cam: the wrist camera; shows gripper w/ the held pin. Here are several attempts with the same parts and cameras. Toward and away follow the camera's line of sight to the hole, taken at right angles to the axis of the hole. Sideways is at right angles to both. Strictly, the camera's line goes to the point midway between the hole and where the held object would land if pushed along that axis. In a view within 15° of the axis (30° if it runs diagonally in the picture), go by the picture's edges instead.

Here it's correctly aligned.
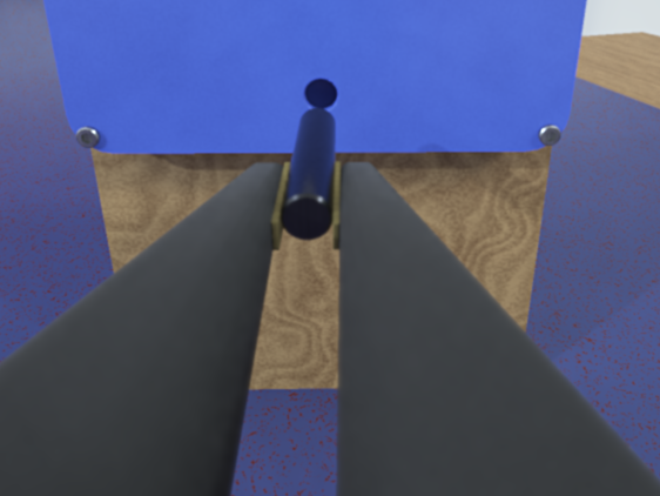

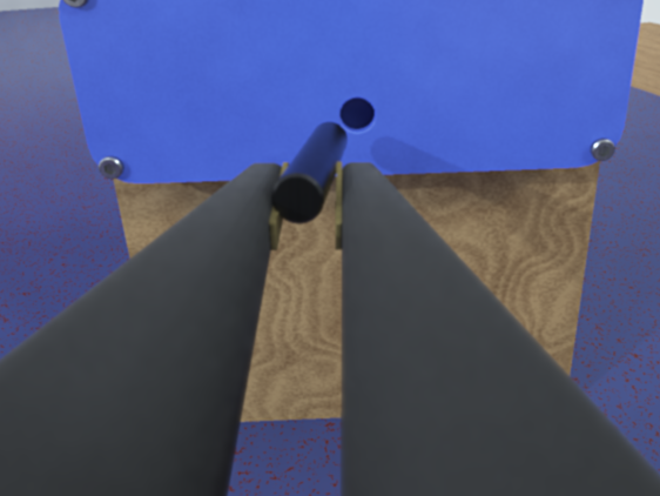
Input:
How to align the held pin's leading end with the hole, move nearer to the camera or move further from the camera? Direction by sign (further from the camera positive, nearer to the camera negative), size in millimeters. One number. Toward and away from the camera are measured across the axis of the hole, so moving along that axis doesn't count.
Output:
-2.0
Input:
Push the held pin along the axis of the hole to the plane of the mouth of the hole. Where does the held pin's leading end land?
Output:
(330, 122)
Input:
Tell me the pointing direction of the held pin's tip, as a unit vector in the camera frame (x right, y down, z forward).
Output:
[0.07, -0.25, 0.97]
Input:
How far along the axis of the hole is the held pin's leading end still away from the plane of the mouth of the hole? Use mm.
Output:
12.6 mm

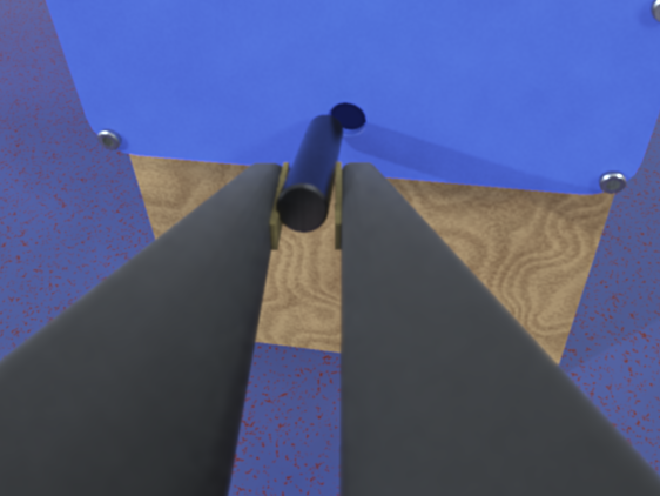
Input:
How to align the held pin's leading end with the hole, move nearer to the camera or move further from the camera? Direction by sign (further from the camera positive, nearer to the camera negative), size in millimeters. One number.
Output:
-1.8
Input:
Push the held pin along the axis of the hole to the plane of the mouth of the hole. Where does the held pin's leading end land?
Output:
(329, 119)
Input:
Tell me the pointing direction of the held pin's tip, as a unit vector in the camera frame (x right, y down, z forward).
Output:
[0.03, -0.33, 0.95]
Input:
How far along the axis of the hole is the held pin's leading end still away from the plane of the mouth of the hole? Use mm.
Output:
5.4 mm

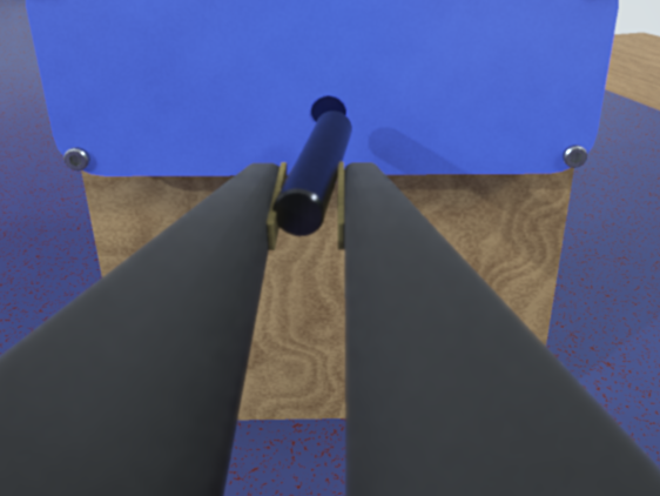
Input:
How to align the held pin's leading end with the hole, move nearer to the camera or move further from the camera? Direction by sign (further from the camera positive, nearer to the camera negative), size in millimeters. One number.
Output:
0.1
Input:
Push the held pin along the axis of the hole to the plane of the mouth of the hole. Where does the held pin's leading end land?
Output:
(334, 114)
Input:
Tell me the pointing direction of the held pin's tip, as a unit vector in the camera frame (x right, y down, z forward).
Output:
[0.09, -0.36, 0.93]
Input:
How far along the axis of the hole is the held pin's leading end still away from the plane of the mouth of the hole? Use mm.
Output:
11.1 mm

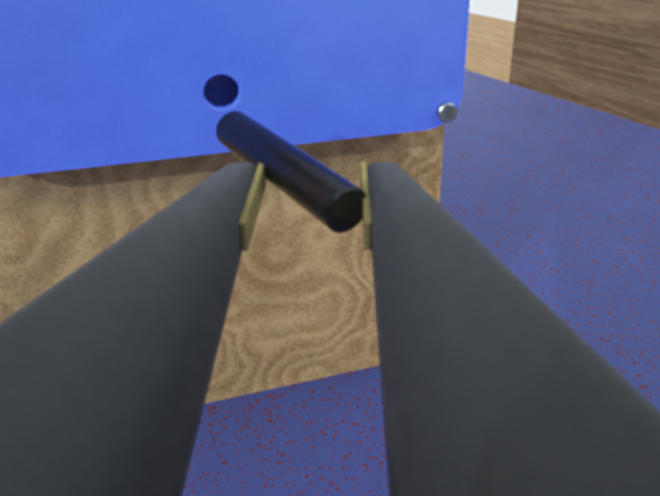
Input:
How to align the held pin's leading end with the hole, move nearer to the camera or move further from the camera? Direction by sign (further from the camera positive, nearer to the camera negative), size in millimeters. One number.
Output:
-2.0
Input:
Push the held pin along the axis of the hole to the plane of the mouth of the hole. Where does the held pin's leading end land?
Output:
(223, 99)
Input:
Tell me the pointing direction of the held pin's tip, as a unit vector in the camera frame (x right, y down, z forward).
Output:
[-0.58, -0.35, 0.74]
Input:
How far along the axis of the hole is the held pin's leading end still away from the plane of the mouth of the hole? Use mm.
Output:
23.9 mm

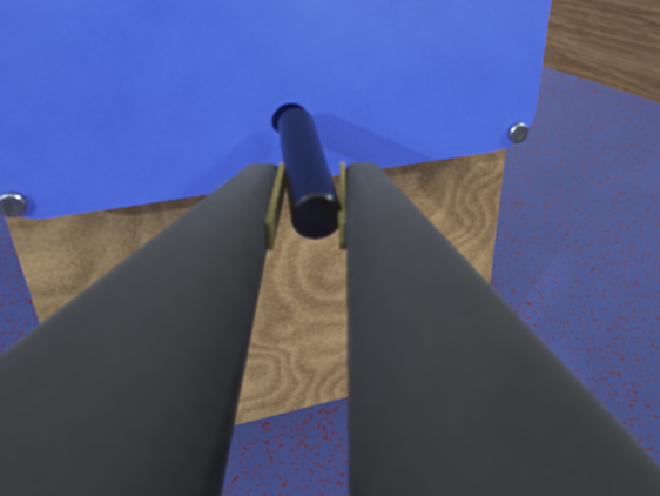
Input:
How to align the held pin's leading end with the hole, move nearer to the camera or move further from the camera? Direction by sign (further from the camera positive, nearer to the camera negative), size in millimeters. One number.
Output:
1.5
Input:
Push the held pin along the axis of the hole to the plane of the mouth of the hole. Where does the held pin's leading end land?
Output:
(290, 115)
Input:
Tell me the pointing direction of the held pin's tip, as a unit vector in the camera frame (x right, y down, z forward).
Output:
[-0.17, -0.39, 0.91]
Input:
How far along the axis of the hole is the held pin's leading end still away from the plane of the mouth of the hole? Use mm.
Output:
6.9 mm

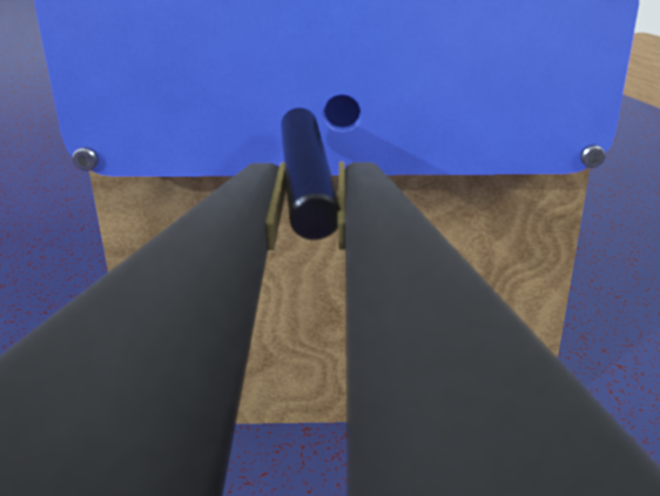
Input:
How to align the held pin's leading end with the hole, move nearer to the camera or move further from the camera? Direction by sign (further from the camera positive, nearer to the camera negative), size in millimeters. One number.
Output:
-1.4
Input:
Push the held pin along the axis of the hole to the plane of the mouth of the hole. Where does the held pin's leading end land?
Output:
(301, 114)
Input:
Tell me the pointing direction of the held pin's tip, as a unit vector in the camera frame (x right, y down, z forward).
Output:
[-0.15, -0.39, 0.91]
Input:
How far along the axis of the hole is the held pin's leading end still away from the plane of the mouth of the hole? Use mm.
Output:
8.3 mm

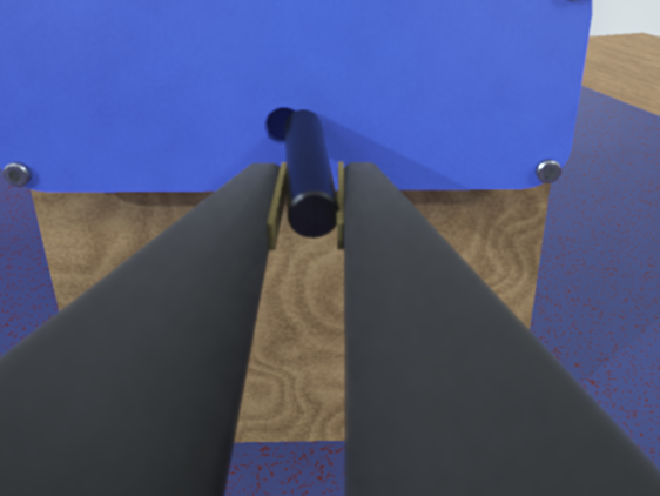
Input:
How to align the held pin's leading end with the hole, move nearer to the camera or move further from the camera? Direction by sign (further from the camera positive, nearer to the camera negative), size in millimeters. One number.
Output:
1.4
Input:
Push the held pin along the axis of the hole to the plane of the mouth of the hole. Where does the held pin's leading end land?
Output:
(303, 125)
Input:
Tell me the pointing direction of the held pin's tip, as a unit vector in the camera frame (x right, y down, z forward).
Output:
[-0.12, -0.38, 0.92]
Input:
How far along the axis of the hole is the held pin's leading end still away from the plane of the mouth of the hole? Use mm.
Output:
0.8 mm
